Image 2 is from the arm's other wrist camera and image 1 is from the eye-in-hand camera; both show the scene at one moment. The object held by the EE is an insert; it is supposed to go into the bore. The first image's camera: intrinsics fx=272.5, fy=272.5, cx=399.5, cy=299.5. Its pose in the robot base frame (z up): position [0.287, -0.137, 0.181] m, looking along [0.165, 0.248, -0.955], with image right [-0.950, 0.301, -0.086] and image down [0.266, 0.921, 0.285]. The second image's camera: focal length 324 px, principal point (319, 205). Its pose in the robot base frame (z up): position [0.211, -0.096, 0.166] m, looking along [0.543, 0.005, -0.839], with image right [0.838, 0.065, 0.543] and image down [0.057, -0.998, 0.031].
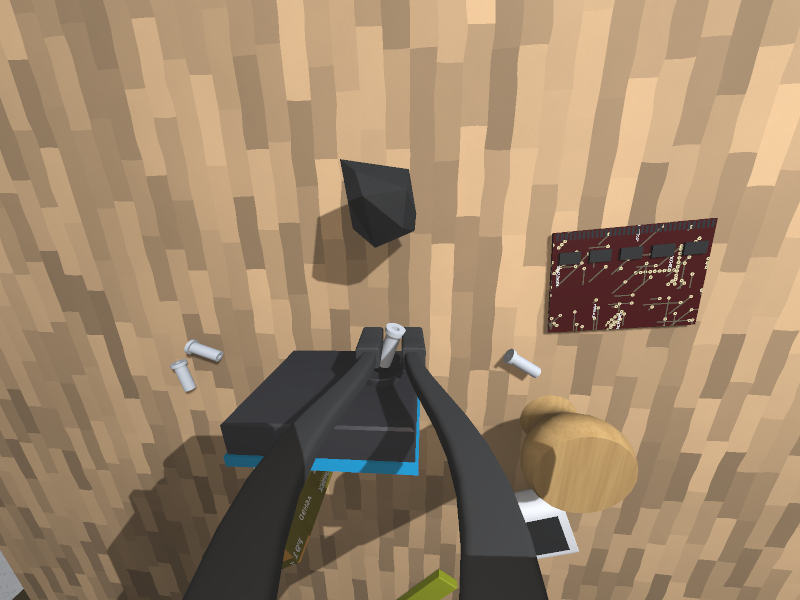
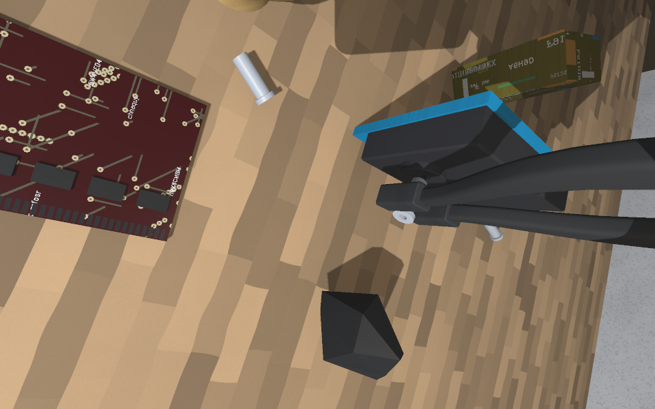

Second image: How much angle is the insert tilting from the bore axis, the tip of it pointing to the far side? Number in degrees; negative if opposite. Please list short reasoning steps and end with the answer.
If it were straight, the insert would be seen about 73° from end-on
It's seen about 54° from end-on
Its back end leans 73 - 54 = 19° to the near side, so its tip points to the far side
Final answer: 19
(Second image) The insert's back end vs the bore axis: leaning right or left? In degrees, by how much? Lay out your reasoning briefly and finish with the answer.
Tip at (419, 182)
10 mm back along its center line: (411, 200)
If it were straight, that would be at (414, 204)
The difference has a component of 3.8 px left
At about 2.46 px/mm, that's 3.8 / 2.46 = 1.5 mm
Its back end leans asin(1.5 / 10) = 9° that way, so its tip points right
Final answer: Left, 9 degrees
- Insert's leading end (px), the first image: (383, 363)
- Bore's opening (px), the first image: (381, 367)
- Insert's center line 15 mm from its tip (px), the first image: (393, 336)
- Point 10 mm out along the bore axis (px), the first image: (380, 348)
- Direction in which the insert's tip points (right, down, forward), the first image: [-0.30, 0.87, 0.40]
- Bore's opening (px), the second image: (421, 177)
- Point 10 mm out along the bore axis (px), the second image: (415, 198)
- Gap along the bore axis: 2.9 mm
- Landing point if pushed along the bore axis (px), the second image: (421, 176)
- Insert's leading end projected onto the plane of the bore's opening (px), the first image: (383, 368)
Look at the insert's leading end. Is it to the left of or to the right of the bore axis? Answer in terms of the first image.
Right
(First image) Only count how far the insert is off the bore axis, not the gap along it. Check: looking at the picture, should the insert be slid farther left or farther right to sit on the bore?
Farther left
